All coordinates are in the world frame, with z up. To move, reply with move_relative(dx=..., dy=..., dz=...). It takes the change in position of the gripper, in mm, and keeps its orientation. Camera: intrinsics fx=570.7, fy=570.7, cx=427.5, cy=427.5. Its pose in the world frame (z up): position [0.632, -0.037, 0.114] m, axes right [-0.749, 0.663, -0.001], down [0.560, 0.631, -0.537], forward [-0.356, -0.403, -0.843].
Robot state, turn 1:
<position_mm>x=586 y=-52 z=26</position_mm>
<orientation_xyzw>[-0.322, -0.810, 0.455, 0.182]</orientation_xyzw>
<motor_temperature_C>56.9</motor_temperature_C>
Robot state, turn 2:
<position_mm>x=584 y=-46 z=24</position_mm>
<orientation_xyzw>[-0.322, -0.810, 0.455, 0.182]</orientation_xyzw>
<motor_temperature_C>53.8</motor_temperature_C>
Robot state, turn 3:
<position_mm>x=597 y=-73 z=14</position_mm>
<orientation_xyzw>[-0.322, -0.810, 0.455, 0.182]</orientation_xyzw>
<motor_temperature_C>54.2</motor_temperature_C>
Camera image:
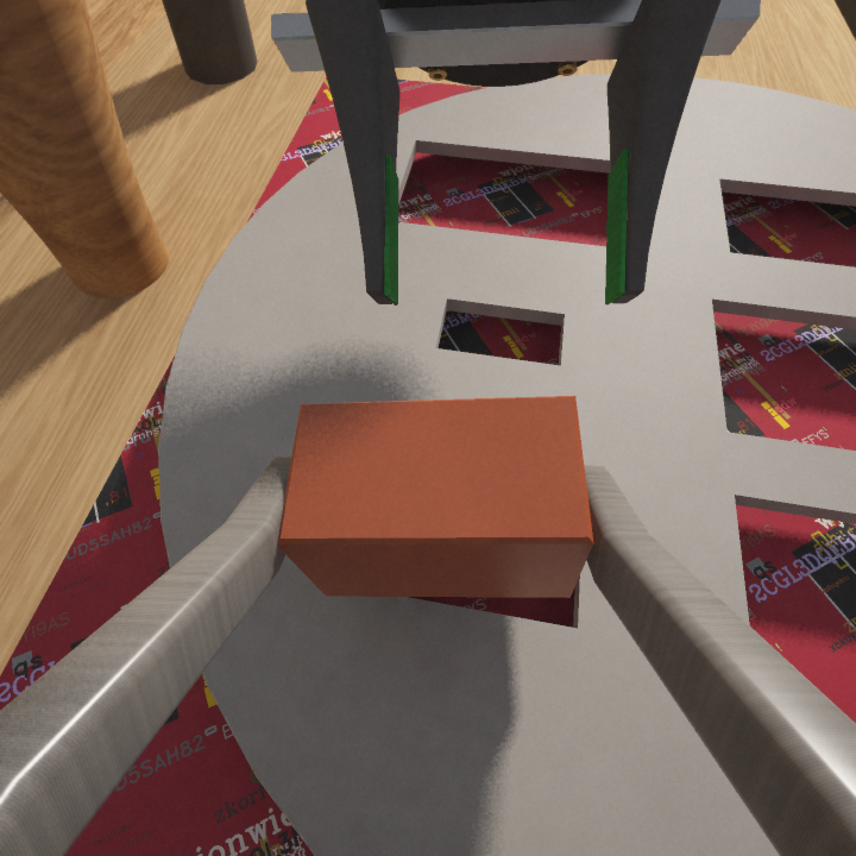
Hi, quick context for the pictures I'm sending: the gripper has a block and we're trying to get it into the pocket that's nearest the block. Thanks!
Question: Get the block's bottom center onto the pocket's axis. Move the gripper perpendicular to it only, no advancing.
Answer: move_relative(dx=-5, dy=2, dz=0)
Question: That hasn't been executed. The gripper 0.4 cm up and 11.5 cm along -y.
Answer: move_relative(dx=0, dy=-115, dz=4)
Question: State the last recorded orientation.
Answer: [-0.322, -0.810, 0.455, 0.182]
